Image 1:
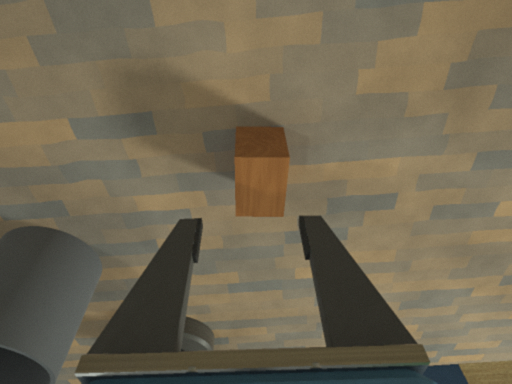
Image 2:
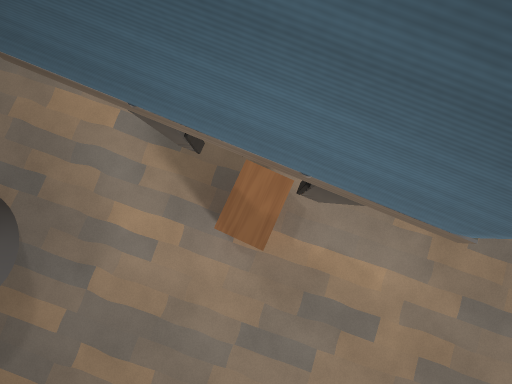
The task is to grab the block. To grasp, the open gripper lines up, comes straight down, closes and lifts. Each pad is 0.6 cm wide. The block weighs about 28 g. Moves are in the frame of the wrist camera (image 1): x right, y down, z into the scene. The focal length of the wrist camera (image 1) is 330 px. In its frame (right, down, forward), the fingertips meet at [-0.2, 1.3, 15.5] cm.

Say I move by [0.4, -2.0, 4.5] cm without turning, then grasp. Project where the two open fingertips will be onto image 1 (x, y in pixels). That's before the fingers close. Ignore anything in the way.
[221, 181] and [295, 180]

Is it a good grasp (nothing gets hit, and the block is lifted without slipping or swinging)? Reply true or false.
true
